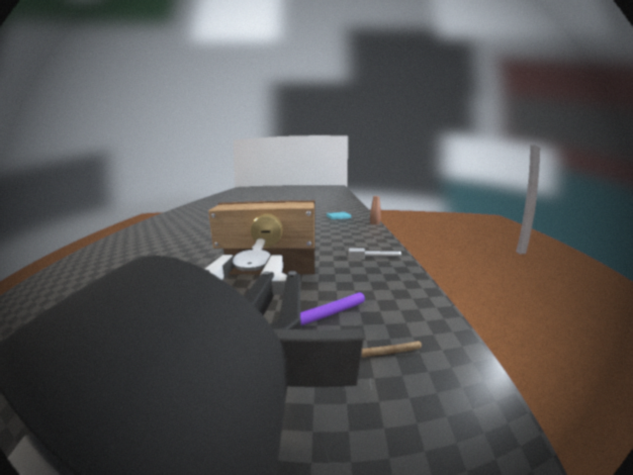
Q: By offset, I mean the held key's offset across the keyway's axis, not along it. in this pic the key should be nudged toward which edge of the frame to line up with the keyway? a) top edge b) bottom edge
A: a
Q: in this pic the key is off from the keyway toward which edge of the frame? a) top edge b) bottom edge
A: b
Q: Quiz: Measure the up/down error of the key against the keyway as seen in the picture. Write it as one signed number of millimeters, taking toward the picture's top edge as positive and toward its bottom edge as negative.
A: -3 mm
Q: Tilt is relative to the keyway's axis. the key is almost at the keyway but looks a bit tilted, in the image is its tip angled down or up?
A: its tip is angled up.
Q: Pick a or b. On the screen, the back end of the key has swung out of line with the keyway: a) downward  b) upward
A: a
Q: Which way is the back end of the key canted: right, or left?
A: It's canted right.
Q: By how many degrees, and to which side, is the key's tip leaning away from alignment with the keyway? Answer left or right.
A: 2 degrees, left
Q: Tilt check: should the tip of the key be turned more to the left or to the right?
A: right
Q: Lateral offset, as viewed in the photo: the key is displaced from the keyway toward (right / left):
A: Left
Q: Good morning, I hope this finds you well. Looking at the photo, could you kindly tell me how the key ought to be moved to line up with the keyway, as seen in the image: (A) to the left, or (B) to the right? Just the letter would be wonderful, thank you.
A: B
